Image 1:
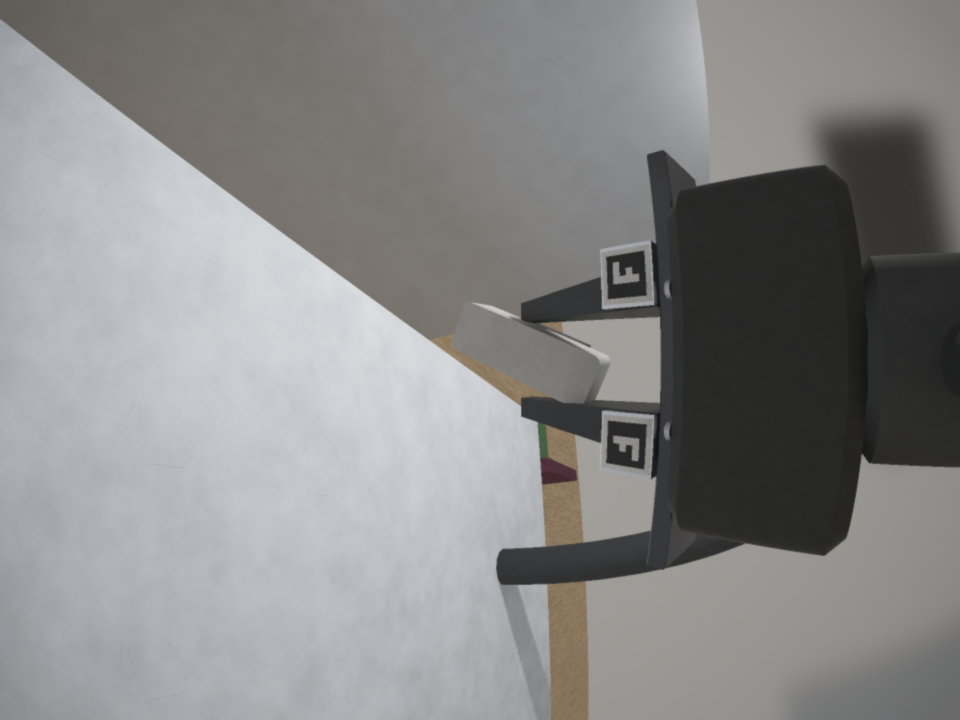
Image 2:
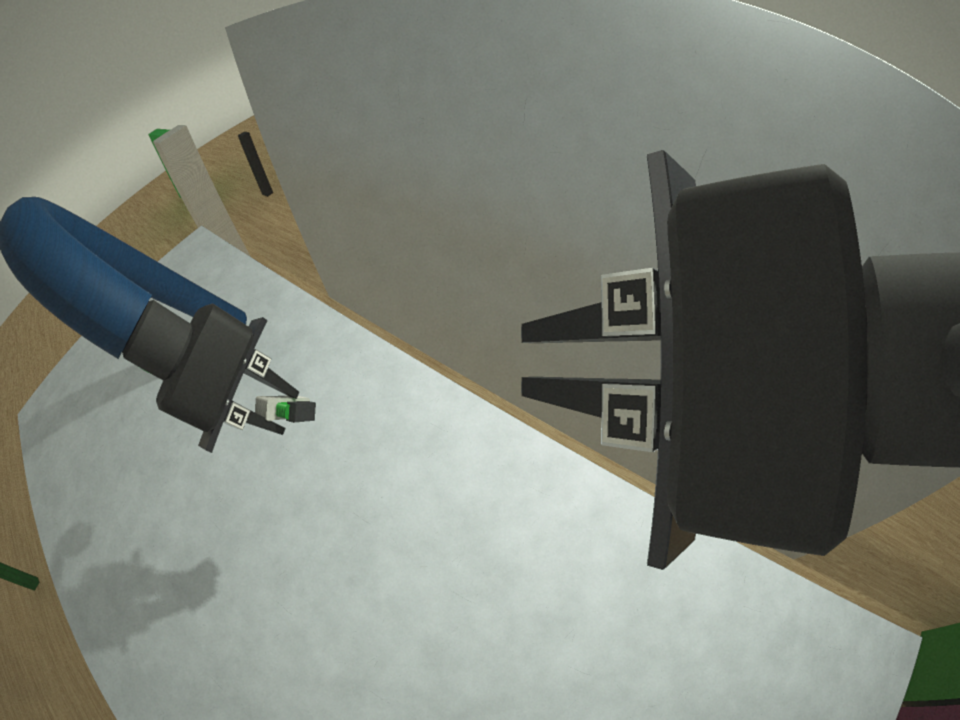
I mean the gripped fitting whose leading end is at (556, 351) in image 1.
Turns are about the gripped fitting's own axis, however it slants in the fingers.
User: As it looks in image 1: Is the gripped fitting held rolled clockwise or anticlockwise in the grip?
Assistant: Clockwise
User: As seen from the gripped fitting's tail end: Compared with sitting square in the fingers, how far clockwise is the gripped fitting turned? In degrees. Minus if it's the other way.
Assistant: 23
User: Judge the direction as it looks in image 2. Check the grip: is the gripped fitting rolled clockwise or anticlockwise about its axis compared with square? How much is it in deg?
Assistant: Anticlockwise, 23°
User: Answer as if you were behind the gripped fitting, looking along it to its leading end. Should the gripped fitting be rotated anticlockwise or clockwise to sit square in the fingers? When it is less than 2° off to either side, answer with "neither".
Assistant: Anticlockwise
